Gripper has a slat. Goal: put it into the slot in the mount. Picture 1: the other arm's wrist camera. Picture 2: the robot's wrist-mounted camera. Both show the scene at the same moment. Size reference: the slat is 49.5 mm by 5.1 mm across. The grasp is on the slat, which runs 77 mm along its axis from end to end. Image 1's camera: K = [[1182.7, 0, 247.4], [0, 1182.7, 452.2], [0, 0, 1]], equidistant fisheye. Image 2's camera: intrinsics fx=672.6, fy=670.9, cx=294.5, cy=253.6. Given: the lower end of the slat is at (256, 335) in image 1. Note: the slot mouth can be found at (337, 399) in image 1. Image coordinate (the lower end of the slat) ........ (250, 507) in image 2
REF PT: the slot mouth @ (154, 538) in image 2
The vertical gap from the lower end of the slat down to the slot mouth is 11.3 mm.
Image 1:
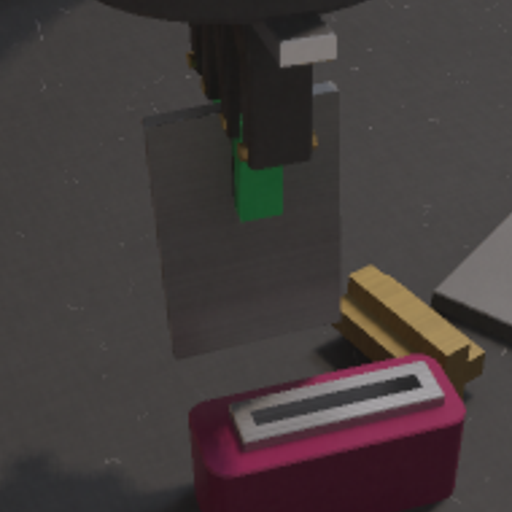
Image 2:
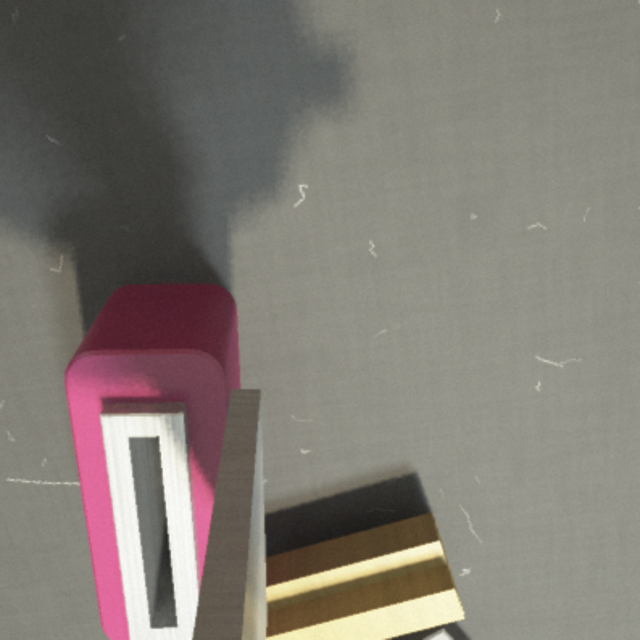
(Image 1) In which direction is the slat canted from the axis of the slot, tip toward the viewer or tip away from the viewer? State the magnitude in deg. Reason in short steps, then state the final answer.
Tip at (256, 335)
30 mm back along its center line: (251, 253)
If it were straight, that would be at (254, 252)
The difference has a component of 0.5 px toward the viewer
At about 2.21 px/mm, that's 0.5 / 2.21 = 0.2 mm
Its rear end leans asin(0.2 / 30) = 0° that way
So: 0°
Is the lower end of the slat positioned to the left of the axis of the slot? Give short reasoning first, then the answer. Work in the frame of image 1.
Tip at (256, 335), slot at (337, 399)
Gap along the axis ≈ 11.3 mm
Pushed straight in, it lands at (257, 364)
Its miss has a component of 79.8 px to the left
Scale that way ≈ 3.44 px/mm
Offset = 79.8 / 3.44 = 23.2 mm
So: yes
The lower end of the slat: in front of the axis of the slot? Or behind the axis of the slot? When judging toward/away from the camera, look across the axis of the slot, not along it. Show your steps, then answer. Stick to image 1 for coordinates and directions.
Image 1: tip at (256, 335), slot at (337, 399)
Image 2: tip at (250, 507), slot at (154, 538)
Let g be the gap along the axis, d the offset away from image 1's camera, and s the offset to the right in image 1
s ≈ -23.2 mm
In image 1 it looks 17.6 mm out along the axis: 0.72 g + 0.69 d + 0.03 s = 17.6
In image 2 it looks 15.6 mm across the axis (right is positive): 1.0 d - 0.04 s = 15.6
Solving: g = 11.4 mm, d = 14.7 mm
So: behind
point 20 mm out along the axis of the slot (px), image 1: (339, 346)
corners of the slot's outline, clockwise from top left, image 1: (249, 411), (415, 373), (423, 387), (256, 425)
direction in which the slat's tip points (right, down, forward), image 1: [0.06, 0.68, 0.73]
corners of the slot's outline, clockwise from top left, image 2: (127, 436), (159, 436), (178, 628), (150, 628)
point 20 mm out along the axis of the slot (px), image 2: (133, 620)
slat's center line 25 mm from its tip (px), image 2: (241, 620)
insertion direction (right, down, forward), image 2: [-0.01, -0.35, 0.94]
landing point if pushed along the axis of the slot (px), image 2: (253, 467)
